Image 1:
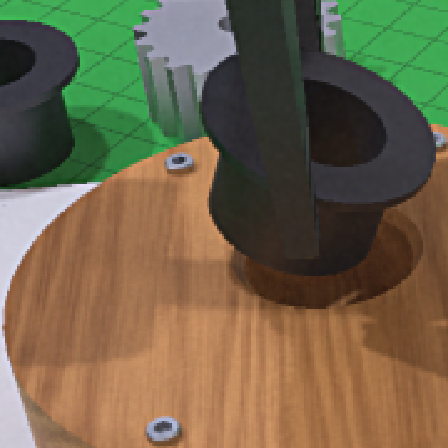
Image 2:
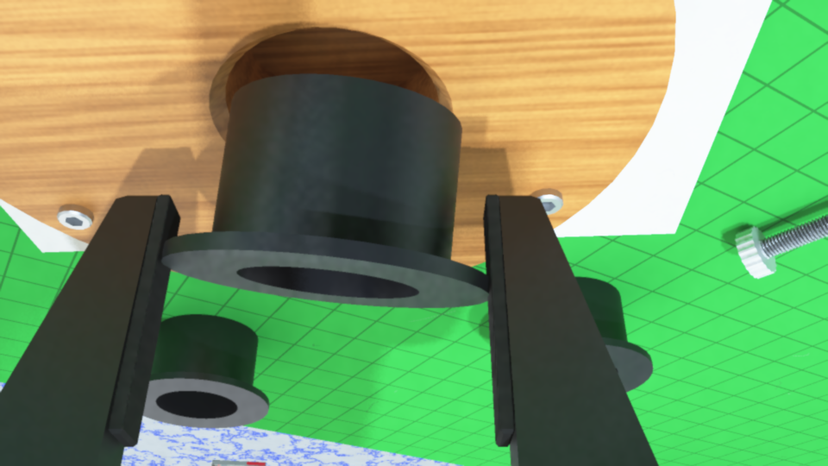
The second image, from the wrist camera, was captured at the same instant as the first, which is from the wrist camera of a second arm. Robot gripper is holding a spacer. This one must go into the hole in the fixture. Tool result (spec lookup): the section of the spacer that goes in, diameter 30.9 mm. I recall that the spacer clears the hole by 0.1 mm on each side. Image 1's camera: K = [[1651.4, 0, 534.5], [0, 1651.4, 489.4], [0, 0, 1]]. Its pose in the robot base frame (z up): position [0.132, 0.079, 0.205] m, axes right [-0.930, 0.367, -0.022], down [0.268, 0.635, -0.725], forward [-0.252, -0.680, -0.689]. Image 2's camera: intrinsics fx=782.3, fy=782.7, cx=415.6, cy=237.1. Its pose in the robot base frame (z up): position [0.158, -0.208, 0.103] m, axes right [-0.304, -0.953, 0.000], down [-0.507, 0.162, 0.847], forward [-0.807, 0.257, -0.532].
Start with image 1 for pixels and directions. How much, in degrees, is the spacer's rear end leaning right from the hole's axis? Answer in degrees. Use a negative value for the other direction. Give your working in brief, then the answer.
Leading end at (292, 217)
20 mm back along its center line: (318, 131)
If it were straight, that would be at (278, 121)
The difference has a component of 38.4 px right
At about 5.76 px/mm, that's 38.4 / 5.76 = 6.7 mm
Its rear end leans asin(6.7 / 20) = 20° that way, so its leading end points left
=> 20
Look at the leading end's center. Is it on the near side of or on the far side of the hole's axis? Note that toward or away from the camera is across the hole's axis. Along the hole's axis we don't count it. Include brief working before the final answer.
Image 1: leading end at (292, 217), hole at (327, 250)
Image 2: leading end at (348, 121), hole at (332, 118)
Let g be the gap along the axis, d the offset away from image 1's camera, and s the offset to the right in image 1
s ≈ -5.6 mm
In image 1 it looks 6.7 mm out along the axis: 0.82 g + 0.57 d + 0.01 s = 6.7
In image 2 it looks 2.1 mm across the axis (right is positive): 0.97 d + 0.25 s = 2.1
Solving: g = 5.7 mm, d = 3.6 mm
=> Far side
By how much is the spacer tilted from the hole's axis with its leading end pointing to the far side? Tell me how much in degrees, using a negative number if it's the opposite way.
8
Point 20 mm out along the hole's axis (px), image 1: (315, 156)
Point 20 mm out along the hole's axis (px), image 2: (323, 234)
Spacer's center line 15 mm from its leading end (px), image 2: (335, 229)
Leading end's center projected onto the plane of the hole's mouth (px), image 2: (350, 90)
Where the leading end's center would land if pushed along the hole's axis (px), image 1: (296, 242)
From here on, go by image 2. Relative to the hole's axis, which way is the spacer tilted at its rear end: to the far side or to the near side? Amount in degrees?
21° to the far side
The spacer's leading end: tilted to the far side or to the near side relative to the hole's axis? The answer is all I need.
Near side
